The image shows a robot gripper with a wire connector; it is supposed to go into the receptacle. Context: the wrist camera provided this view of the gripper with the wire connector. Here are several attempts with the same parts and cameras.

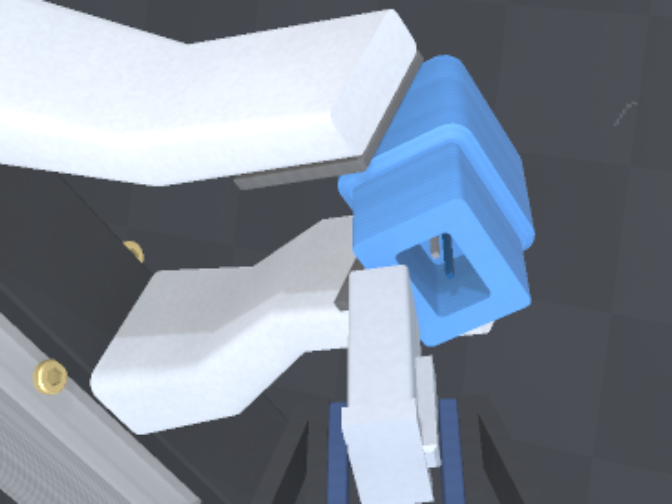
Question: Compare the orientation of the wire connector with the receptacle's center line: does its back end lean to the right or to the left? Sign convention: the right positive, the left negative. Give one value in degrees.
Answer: 0

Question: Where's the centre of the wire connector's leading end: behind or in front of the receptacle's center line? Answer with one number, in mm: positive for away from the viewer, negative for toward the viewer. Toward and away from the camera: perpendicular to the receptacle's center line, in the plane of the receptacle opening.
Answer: 1

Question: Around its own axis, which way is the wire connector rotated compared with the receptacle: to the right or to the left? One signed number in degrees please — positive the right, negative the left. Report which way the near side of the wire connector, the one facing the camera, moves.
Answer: 21

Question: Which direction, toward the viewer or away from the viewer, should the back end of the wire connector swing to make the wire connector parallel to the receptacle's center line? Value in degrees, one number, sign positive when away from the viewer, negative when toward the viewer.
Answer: 0

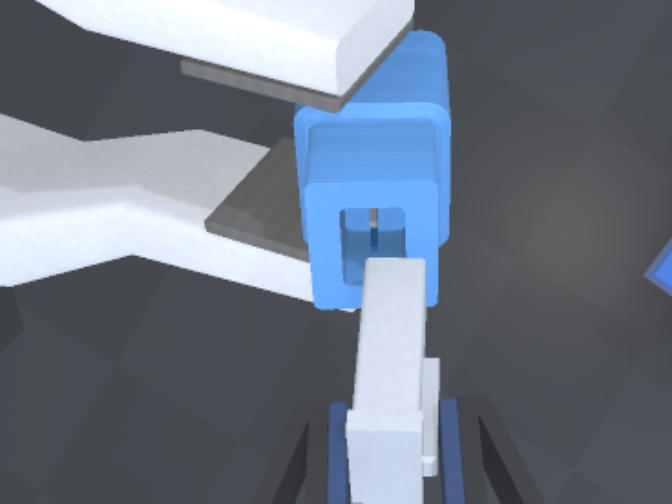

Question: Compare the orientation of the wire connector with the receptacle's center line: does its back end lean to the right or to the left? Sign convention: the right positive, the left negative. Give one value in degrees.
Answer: -3

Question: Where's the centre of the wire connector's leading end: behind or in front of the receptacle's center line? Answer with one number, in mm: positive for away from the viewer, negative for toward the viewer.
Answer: 5

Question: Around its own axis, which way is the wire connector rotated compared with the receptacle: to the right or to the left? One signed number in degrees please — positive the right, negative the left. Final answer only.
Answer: 0

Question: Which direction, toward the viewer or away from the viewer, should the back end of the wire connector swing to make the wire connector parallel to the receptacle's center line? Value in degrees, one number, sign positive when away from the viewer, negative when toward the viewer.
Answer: -5

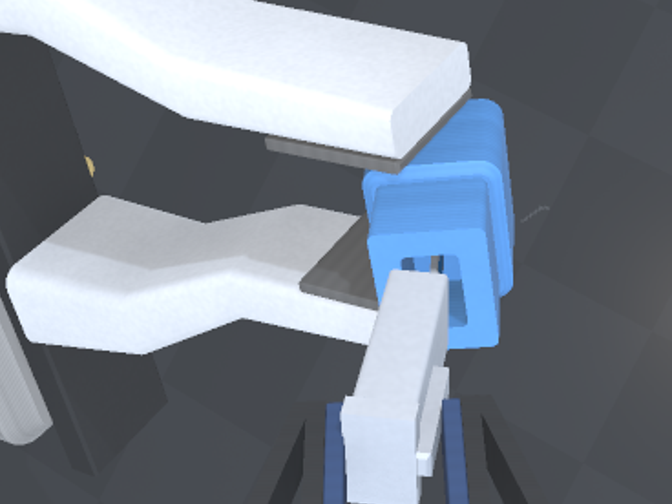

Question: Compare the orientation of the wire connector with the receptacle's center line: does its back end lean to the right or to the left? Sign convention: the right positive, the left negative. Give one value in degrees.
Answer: -6

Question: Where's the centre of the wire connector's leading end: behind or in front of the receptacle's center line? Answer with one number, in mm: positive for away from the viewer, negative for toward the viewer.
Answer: -4

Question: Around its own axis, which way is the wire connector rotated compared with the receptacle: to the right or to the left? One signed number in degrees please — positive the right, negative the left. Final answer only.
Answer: 7

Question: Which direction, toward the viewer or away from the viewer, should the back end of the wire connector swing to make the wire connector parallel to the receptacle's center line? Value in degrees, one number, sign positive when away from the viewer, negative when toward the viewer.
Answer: -1

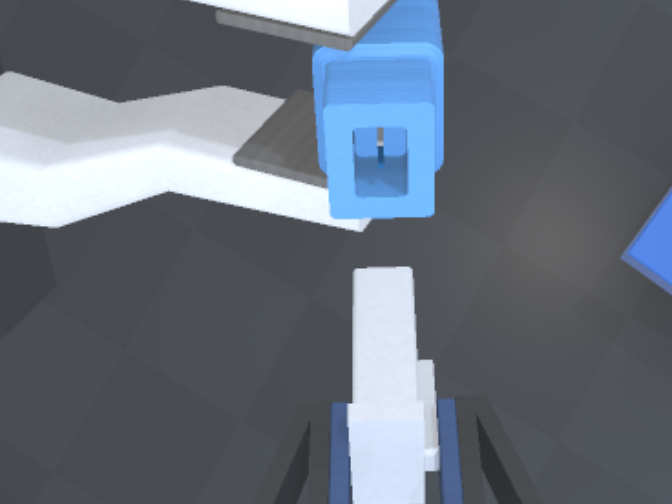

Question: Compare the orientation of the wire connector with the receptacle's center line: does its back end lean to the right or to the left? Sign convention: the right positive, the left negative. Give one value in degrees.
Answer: 0

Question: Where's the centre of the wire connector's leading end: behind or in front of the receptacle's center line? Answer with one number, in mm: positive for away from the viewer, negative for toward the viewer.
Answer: 0

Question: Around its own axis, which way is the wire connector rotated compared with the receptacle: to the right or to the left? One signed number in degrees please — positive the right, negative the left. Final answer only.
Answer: 0

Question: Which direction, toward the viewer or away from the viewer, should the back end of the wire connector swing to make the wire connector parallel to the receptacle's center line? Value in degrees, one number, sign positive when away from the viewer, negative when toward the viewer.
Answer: 0

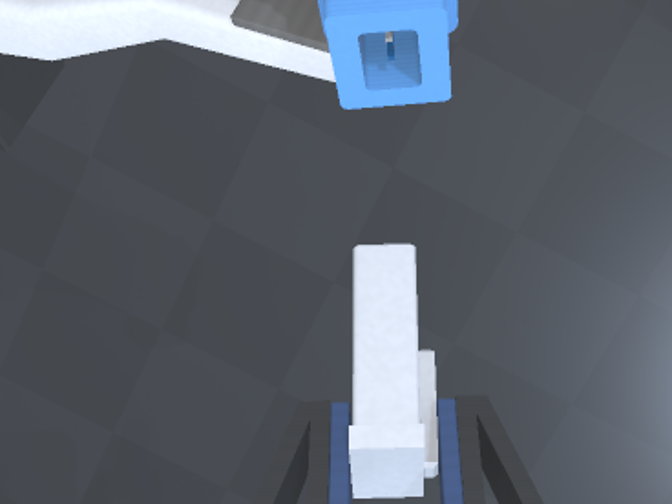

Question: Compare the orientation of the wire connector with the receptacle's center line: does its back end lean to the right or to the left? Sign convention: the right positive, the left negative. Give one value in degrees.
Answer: -2

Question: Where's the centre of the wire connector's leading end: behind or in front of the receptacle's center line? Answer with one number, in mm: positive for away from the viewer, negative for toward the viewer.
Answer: 1

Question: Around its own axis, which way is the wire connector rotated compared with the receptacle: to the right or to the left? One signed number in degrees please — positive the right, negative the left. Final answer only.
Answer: 4

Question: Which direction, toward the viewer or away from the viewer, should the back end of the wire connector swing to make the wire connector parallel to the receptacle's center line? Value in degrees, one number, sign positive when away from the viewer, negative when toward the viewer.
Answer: 4

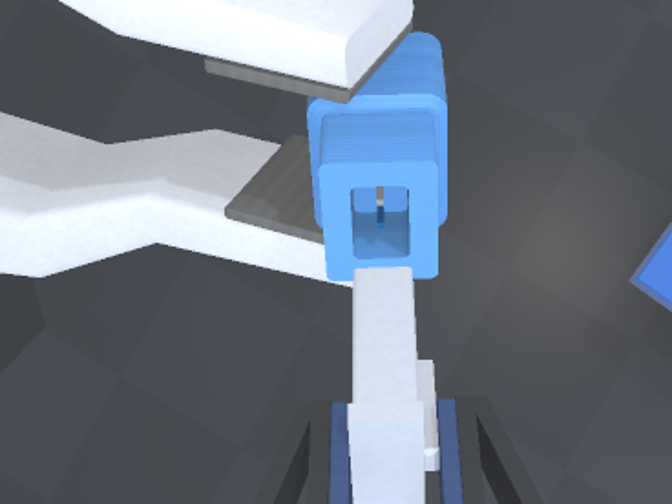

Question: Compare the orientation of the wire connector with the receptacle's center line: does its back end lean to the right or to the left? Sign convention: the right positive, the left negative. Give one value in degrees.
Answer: 0

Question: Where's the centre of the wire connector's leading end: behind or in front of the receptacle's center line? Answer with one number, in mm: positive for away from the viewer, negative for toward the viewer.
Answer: 0

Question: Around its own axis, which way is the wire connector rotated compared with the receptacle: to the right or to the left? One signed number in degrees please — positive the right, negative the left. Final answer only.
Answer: 0

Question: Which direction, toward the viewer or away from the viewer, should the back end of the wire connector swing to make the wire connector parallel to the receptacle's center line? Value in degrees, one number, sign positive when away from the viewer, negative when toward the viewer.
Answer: 0

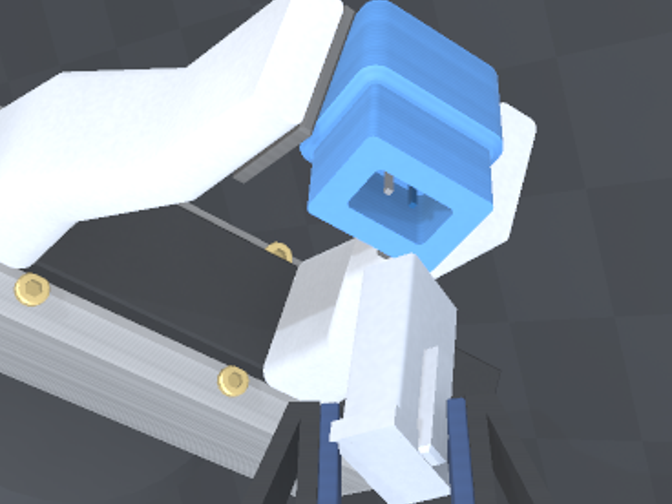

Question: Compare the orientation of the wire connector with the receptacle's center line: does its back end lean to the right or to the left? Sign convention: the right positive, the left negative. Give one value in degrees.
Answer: -4

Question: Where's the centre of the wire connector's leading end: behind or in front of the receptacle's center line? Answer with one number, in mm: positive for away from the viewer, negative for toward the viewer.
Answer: 1

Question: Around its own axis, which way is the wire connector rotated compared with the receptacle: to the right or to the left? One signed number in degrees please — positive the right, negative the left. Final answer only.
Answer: 26

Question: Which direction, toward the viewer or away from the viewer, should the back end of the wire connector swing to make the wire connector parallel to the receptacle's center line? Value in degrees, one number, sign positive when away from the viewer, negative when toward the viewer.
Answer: -4

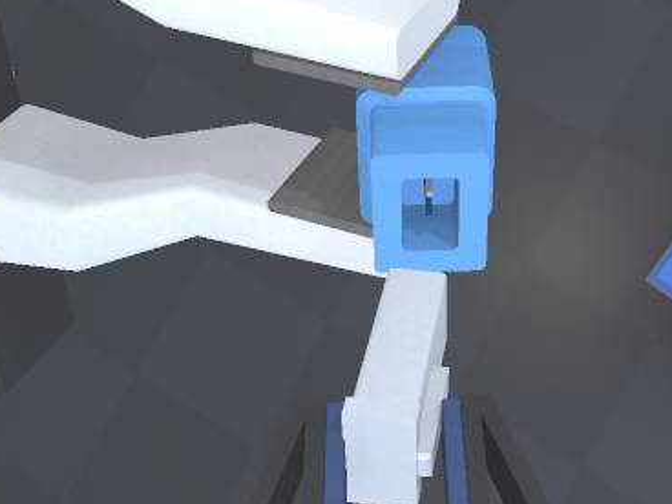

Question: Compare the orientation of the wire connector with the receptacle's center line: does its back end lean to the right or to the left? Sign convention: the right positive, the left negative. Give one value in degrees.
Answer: -11

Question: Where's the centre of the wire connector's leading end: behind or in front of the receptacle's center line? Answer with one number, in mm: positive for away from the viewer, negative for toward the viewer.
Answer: 1

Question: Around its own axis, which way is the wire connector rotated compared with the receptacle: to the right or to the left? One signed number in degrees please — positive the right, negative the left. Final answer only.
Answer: 0

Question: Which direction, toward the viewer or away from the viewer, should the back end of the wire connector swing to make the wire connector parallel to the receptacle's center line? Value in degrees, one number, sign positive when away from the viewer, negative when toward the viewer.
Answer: 2
